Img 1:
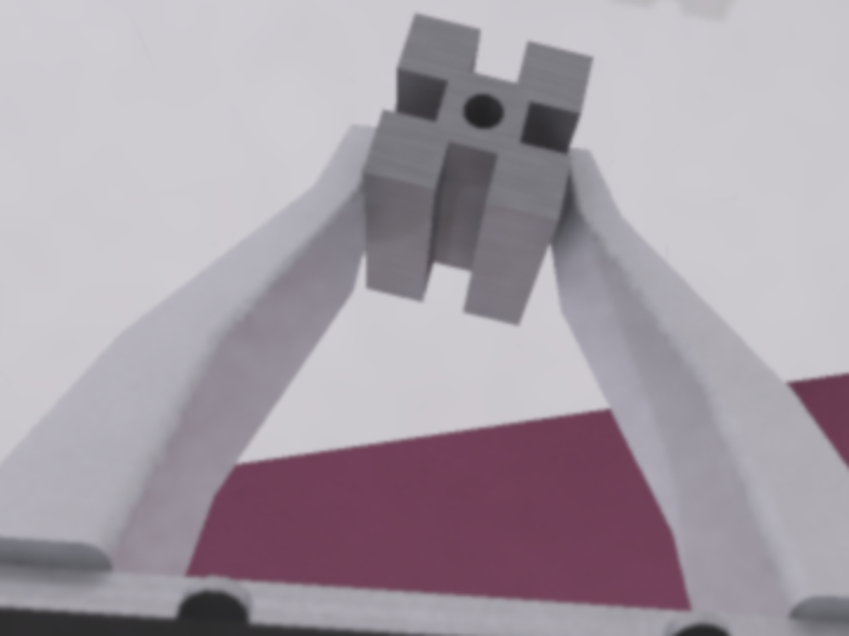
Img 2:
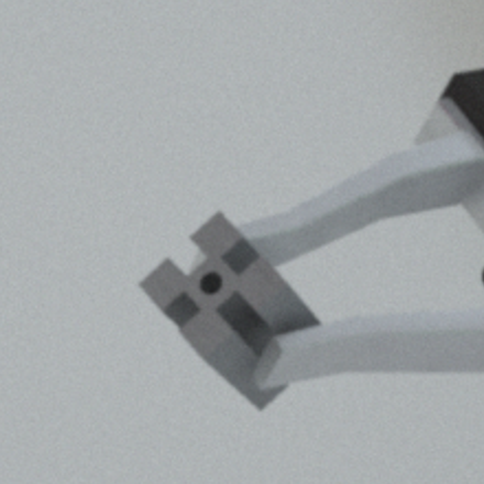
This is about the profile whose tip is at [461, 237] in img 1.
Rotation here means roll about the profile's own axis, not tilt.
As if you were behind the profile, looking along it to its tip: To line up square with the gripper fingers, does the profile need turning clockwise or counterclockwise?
Counterclockwise

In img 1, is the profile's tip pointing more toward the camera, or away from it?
Away
